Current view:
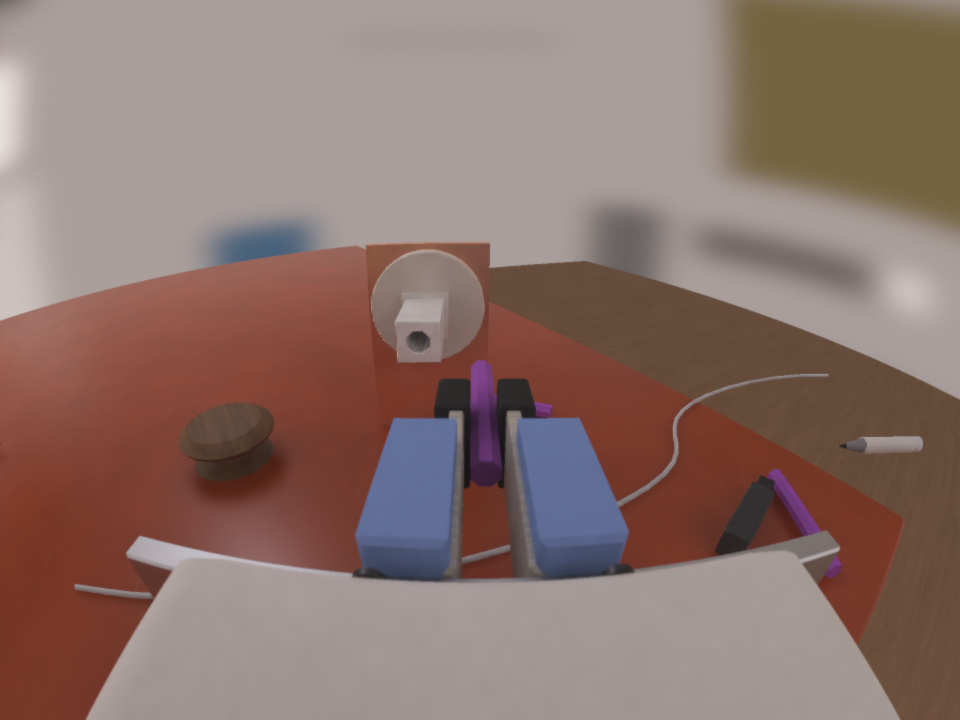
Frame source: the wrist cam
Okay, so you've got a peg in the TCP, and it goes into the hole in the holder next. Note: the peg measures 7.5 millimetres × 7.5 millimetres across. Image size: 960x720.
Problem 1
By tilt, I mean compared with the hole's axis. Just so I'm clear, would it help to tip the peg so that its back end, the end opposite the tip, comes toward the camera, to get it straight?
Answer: No

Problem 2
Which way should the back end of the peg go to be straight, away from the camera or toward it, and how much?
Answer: Away from the camera, 2 degrees.

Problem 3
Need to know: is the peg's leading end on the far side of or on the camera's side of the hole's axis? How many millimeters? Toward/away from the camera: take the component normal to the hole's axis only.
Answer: 8.0 mm to the far side

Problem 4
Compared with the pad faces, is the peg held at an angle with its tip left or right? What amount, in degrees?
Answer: 0 degrees
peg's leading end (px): (481, 369)
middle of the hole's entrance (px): (418, 342)
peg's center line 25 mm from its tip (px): (482, 399)
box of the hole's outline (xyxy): [406, 331, 429, 353]
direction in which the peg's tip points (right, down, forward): [0.00, -0.37, 0.93]
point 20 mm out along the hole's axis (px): (412, 364)
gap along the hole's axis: 2.5 mm
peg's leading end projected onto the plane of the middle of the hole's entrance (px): (481, 367)
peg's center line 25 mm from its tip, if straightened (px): (484, 402)
